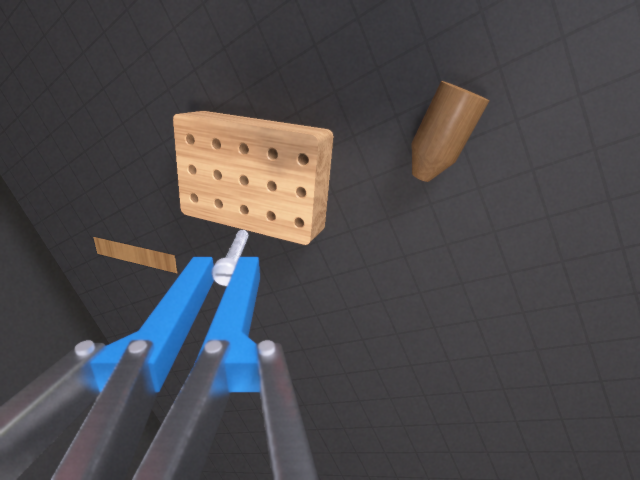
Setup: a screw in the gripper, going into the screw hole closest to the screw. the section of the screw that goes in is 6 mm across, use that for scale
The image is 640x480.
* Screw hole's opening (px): [300, 192]
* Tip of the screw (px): [242, 234]
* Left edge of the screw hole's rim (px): [295, 192]
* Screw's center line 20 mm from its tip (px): [235, 252]
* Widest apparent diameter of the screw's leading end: 11 px
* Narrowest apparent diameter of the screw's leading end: 10 px
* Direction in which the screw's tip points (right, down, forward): [0.00, -0.43, 0.90]
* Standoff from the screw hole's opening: 7.03 cm
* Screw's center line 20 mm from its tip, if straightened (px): [220, 249]
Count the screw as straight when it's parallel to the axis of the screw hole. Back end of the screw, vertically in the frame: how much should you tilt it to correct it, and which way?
2°, up
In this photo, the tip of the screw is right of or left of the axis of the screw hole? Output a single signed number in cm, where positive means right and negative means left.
-0.17
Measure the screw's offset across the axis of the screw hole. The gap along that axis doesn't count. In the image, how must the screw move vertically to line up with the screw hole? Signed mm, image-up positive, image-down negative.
+3.9 mm
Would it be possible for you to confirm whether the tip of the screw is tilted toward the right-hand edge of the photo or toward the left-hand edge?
It is tilted toward the left-hand edge.
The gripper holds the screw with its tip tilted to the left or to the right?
The tip is tilted to the left.
